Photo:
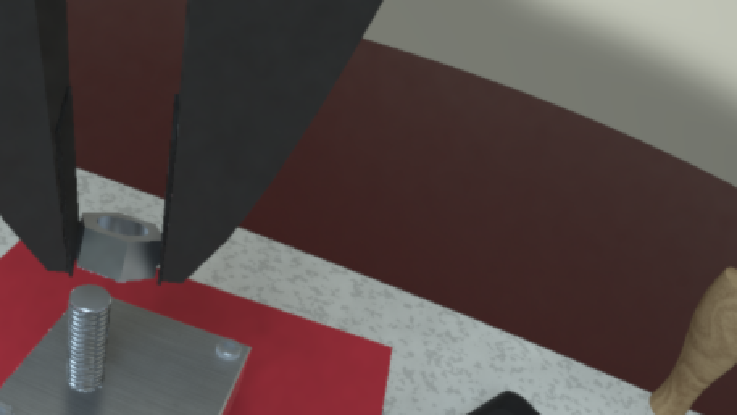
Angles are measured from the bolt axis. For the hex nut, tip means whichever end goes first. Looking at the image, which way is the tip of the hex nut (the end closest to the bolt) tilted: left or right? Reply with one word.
left
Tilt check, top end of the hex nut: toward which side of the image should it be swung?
Left
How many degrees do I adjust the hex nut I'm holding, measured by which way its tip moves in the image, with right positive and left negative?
7°
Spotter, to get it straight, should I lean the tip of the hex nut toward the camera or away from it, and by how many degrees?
Away from the camera, 16°
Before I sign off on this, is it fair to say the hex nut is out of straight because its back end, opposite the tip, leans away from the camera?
Yes
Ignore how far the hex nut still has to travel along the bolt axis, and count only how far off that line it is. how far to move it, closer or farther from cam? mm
farther, 5.8 mm
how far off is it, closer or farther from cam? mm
closer, 5.8 mm
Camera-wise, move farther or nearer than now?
Farther
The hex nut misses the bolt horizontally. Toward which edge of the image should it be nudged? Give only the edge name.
left
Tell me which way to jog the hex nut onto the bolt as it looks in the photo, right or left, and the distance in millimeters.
Left, 4.5 millimeters
